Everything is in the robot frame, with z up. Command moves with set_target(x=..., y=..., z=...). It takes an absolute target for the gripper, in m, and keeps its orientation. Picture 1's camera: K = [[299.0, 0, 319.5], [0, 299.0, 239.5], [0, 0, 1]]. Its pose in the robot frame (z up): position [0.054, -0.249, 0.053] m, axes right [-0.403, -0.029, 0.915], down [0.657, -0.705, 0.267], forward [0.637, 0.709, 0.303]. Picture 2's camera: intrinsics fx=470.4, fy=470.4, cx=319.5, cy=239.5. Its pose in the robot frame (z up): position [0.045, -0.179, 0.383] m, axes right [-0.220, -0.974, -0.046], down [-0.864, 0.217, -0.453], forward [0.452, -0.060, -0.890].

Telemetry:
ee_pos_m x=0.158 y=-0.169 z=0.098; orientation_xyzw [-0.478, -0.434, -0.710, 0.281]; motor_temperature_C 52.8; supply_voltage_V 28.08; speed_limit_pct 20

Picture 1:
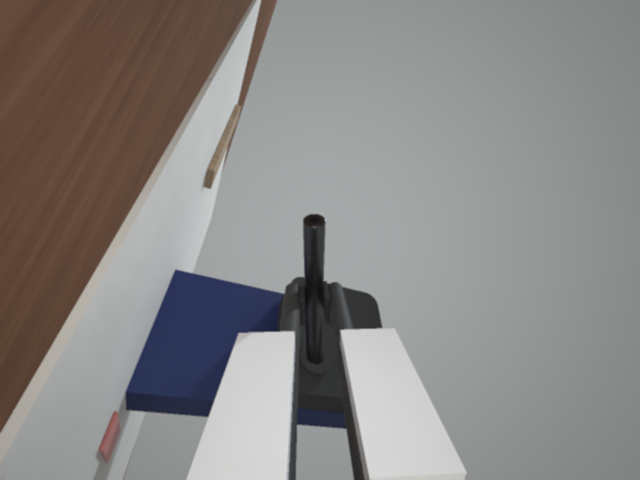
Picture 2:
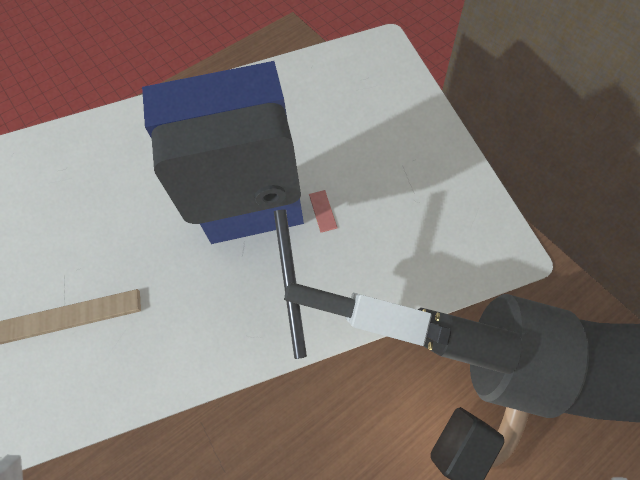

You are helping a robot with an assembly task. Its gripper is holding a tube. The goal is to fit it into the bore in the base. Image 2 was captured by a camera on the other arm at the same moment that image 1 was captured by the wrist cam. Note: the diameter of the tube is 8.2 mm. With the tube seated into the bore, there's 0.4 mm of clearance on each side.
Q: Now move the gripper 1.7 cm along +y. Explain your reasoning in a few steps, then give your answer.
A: Now at x=0.158 y=-0.169 z=0.098
Move by x=0.000 y=0.017 z=0.000
x: 0.158 + 0.000 = 0.158
y: -0.169 + 0.017 = -0.152
z: 0.098 + 0.000 = 0.098
Answer: set_target(x=0.158, y=-0.152, z=0.098)
